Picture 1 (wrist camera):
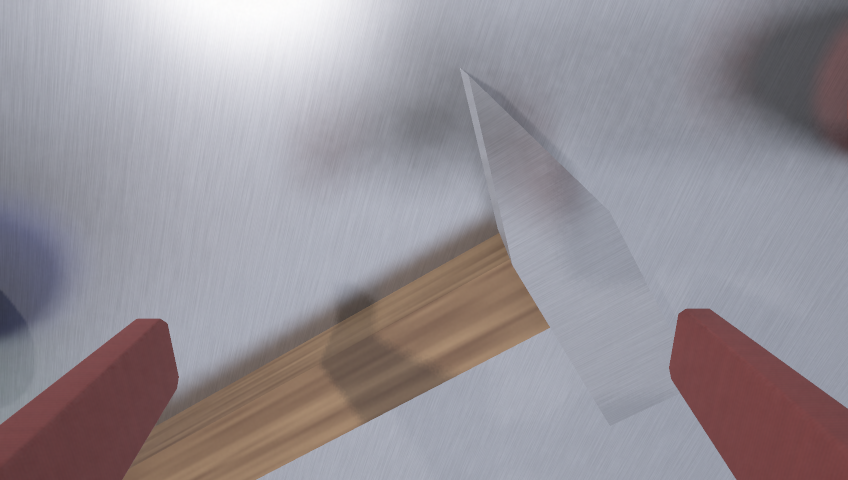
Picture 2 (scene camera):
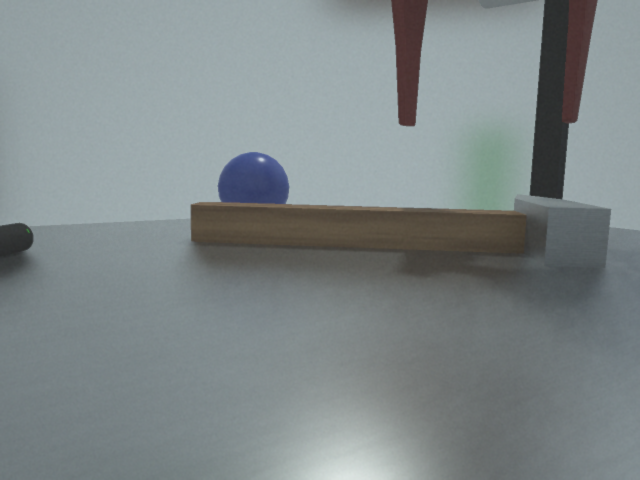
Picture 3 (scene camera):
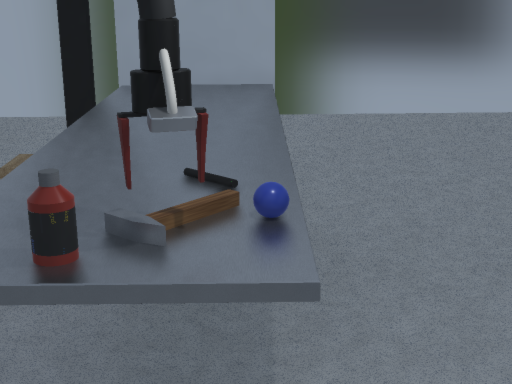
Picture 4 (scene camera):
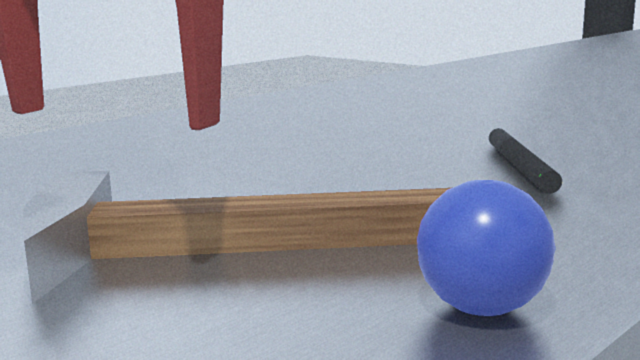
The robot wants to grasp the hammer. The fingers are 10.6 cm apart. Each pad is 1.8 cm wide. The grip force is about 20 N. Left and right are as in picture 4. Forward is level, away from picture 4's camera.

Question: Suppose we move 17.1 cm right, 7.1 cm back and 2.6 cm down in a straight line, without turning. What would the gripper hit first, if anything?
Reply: Nothing
